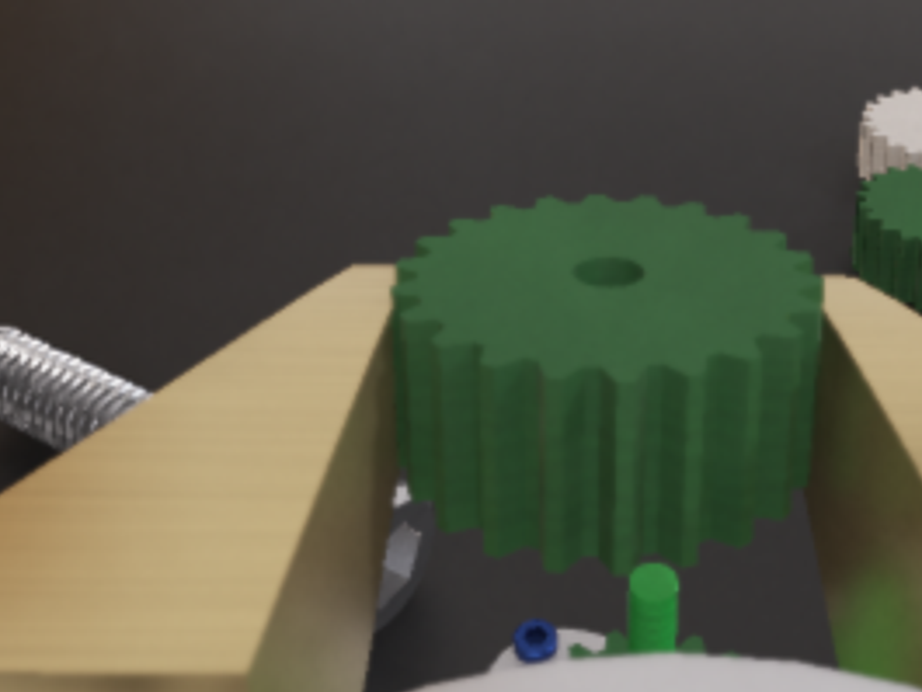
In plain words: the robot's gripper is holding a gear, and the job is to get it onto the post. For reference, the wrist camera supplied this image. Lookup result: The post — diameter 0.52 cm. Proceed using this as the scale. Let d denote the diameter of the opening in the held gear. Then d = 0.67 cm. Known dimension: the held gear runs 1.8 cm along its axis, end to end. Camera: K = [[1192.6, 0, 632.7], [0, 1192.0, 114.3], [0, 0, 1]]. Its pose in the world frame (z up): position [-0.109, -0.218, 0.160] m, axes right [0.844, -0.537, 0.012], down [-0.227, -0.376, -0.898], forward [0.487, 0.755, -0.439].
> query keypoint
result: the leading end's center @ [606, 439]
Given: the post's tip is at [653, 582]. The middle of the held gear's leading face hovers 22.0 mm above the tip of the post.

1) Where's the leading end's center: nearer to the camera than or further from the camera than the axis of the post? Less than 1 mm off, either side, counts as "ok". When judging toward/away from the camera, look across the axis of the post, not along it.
nearer

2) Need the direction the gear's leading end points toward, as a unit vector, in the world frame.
[-0.09, -0.12, -0.99]

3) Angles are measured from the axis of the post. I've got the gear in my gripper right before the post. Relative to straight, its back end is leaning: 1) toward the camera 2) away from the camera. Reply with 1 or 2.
2

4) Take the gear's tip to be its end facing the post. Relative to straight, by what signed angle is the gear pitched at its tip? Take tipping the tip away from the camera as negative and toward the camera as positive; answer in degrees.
+9°

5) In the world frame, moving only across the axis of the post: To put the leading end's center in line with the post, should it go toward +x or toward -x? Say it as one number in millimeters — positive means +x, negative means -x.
+5.7

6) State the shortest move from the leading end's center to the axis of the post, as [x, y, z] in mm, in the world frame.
[5.7, -0.4, 0.0]

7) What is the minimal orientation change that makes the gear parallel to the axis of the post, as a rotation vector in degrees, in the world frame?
[7, -5, 0]

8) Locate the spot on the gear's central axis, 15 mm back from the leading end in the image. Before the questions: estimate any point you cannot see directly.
[608, 299]

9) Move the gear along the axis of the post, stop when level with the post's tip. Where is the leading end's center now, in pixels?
[606, 601]
